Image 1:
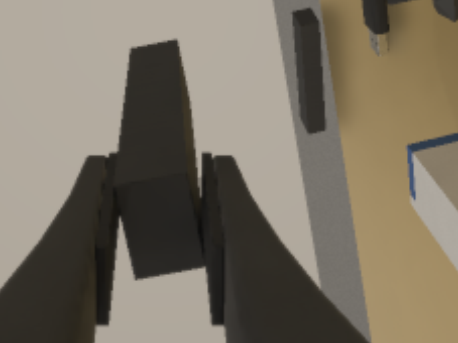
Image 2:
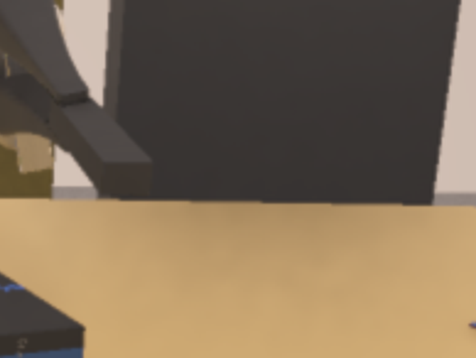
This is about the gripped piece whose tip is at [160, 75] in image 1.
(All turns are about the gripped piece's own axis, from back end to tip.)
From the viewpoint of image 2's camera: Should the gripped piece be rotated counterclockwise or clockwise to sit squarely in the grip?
Counterclockwise
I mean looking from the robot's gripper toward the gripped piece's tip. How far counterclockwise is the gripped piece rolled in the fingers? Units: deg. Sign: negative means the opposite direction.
11.5
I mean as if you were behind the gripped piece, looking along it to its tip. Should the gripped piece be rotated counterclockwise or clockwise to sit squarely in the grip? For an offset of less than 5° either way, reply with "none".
Clockwise
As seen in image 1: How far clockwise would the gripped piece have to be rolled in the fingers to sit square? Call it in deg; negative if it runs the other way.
11.5
